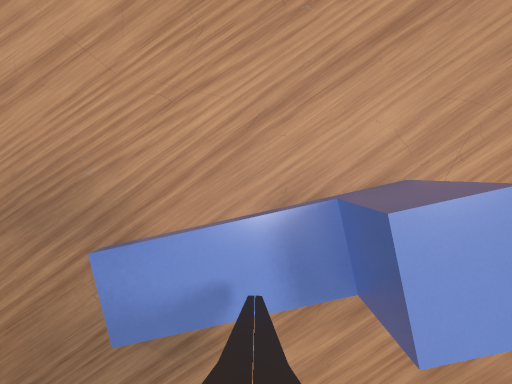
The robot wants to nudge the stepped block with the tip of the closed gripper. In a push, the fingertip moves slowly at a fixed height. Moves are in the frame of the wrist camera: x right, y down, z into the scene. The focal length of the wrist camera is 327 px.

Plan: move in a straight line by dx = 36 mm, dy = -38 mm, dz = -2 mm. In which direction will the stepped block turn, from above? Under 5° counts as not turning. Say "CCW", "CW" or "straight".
CW

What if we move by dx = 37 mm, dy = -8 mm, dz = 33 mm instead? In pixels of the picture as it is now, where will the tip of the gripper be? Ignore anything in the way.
[339, 262]

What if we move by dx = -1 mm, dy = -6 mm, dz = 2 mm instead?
[250, 287]
